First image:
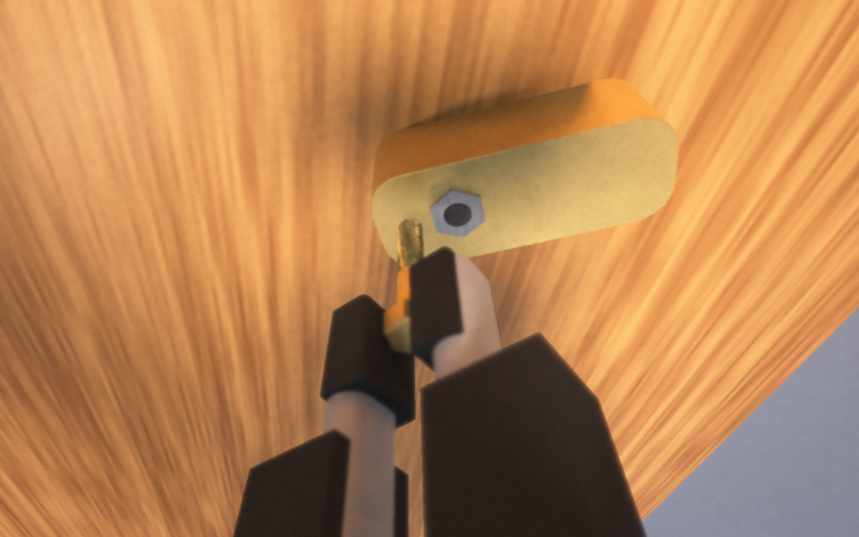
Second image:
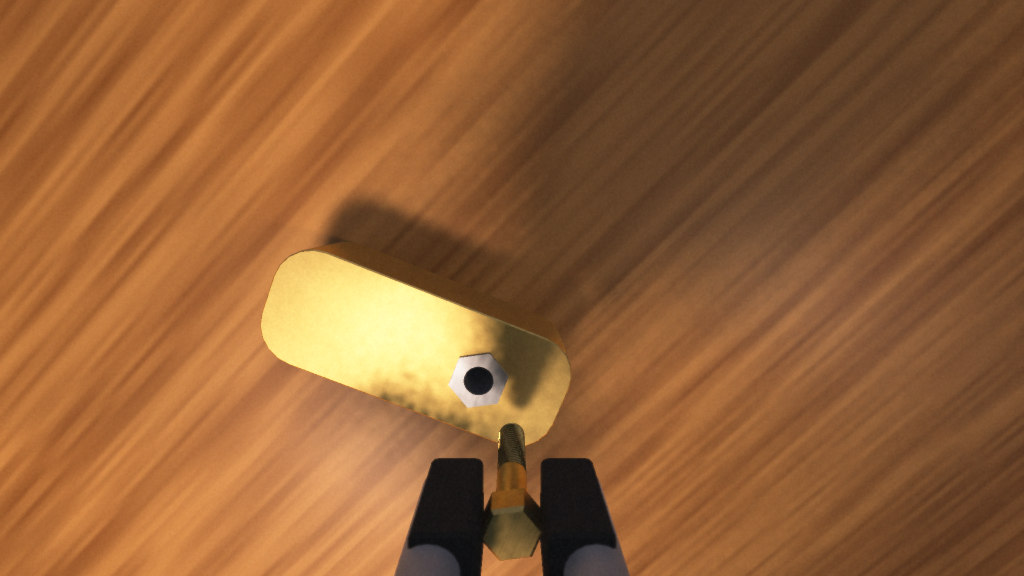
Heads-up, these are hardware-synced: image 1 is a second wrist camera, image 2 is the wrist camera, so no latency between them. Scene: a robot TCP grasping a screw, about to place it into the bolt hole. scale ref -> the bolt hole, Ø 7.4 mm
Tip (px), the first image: (410, 228)
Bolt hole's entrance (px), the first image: (457, 215)
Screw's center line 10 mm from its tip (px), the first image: (410, 254)
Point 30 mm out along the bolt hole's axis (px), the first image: (469, 295)
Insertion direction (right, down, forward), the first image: [-0.04, -0.65, 0.76]
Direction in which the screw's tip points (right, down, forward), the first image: [-0.04, -0.65, 0.76]
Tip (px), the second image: (511, 434)
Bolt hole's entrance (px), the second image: (478, 381)
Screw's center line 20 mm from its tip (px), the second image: (511, 482)
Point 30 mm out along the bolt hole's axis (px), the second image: (467, 438)
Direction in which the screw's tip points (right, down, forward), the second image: [0.00, -0.17, 0.99]
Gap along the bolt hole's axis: 9 mm
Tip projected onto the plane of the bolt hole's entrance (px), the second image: (511, 416)
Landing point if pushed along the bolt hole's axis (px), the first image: (410, 206)
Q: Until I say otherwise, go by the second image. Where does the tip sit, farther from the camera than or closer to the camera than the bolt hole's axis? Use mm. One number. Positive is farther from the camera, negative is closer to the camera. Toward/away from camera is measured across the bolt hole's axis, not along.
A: 9
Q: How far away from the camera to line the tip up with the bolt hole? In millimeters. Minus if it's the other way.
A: -9
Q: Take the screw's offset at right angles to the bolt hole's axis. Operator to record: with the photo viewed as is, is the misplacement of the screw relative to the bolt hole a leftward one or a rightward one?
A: Rightward
